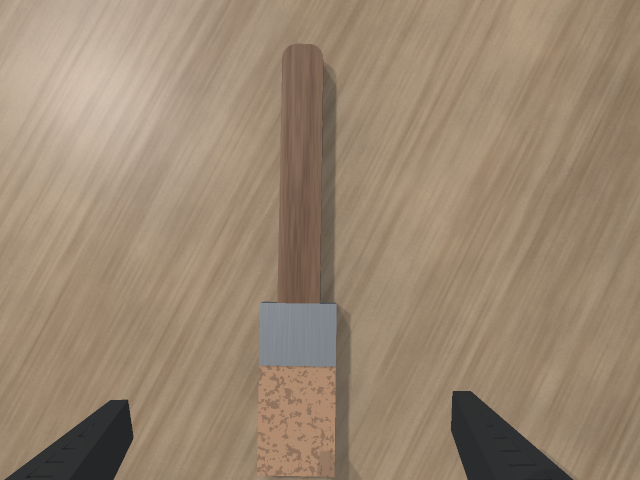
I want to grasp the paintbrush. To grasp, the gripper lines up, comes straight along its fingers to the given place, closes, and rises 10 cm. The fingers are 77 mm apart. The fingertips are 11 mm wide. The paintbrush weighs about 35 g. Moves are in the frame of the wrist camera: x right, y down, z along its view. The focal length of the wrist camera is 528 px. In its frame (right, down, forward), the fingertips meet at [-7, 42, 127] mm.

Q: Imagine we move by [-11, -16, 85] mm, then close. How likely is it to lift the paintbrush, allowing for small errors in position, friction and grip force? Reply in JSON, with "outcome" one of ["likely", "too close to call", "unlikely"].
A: {"outcome": "unlikely"}
